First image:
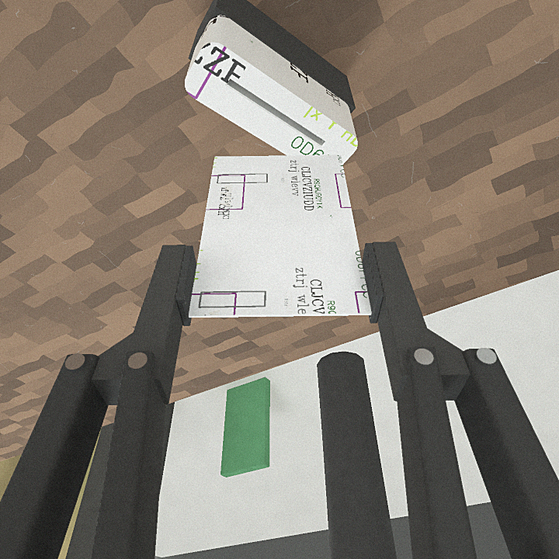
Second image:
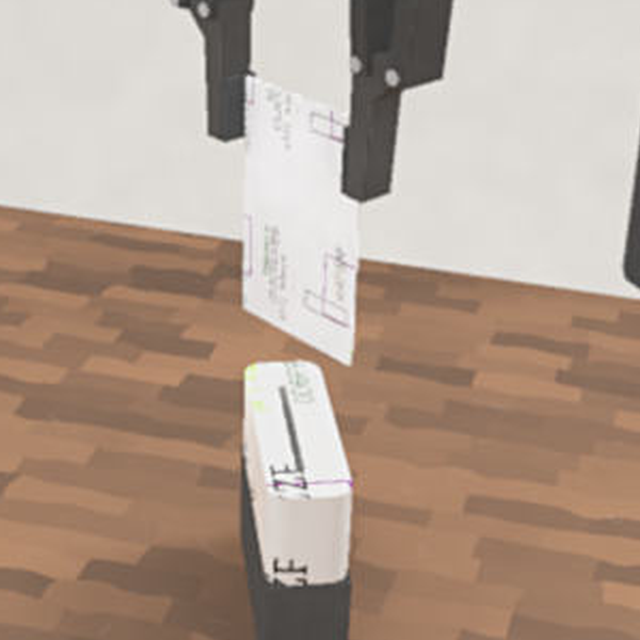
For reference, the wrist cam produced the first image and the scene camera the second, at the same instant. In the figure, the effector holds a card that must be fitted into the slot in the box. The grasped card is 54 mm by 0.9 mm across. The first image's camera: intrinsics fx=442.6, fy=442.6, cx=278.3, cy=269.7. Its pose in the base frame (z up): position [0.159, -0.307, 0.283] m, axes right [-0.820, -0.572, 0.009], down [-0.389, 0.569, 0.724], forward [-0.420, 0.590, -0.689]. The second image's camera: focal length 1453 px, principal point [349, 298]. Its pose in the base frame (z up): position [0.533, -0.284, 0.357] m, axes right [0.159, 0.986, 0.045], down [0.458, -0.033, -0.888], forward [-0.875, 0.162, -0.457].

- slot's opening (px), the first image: [278, 114]
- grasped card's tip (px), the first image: [277, 156]
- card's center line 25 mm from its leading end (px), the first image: [278, 191]
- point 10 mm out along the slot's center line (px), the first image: [278, 125]
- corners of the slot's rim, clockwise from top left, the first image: [230, 79], [325, 142], [321, 146], [226, 84]
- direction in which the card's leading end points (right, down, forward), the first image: [-0.01, -0.72, 0.69]
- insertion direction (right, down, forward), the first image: [-0.01, -0.72, 0.69]
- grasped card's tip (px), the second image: [295, 335]
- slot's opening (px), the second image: [290, 424]
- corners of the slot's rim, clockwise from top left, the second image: [277, 384], [285, 384], [305, 468], [296, 469]
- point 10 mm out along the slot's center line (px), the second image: [291, 400]
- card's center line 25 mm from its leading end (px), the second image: [297, 270]
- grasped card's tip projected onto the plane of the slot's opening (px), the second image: [292, 424]
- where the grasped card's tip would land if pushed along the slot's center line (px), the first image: [277, 115]

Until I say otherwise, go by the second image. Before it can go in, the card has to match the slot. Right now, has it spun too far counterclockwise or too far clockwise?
counterclockwise

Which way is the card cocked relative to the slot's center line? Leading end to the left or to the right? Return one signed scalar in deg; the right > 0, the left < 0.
0

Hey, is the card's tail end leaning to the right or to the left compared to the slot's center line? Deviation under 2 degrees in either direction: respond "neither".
neither

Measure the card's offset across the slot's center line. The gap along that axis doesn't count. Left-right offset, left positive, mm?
-0.8 mm

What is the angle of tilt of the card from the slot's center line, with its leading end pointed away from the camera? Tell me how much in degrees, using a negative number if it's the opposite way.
0
